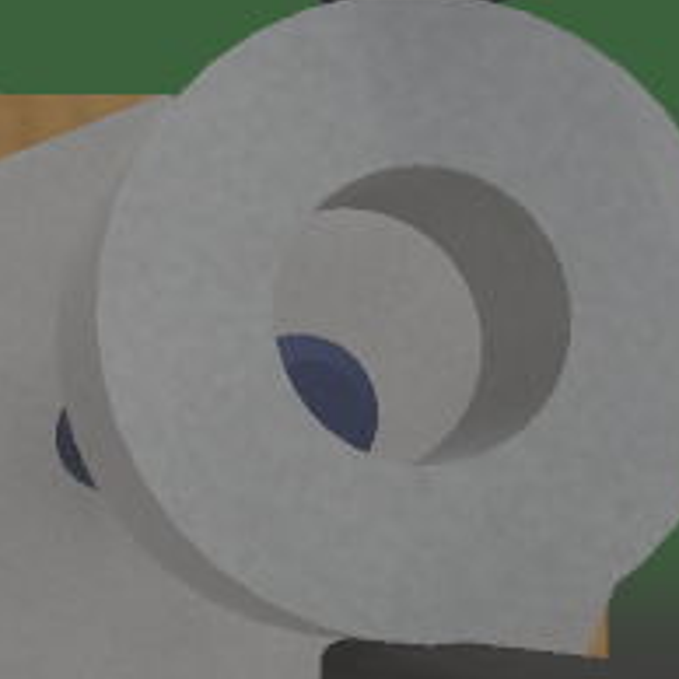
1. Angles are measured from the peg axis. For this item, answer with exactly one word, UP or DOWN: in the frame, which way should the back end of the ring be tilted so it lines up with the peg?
DOWN
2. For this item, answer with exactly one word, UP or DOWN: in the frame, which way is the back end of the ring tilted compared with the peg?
UP
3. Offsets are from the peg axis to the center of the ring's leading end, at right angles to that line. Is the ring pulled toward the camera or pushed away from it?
pulled
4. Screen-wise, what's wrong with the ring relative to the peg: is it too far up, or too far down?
It's too far up on the screen.
